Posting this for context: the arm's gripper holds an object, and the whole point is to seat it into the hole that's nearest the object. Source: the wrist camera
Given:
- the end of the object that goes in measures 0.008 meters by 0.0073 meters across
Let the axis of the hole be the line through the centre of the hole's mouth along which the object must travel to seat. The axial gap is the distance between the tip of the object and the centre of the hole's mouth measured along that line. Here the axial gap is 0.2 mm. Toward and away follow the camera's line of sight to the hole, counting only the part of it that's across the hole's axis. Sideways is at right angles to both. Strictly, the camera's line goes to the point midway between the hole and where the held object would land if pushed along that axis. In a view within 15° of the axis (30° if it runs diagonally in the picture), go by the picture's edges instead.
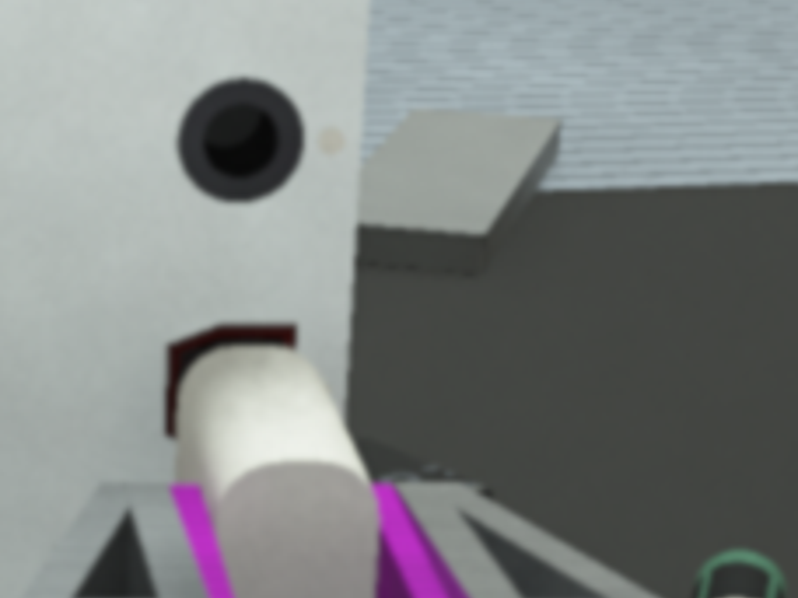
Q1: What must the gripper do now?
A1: It's lined up and straight, so guide it straight in.
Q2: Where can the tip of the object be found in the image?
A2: (230, 390)
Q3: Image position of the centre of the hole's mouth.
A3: (229, 390)
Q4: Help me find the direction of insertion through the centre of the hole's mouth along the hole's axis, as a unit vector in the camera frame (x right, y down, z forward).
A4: [0.00, -0.36, 0.93]
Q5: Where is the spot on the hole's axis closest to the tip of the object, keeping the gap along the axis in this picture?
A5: (229, 390)
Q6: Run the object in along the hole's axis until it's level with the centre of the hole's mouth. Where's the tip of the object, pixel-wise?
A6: (230, 389)
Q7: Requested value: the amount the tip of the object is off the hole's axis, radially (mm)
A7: 0.0 mm
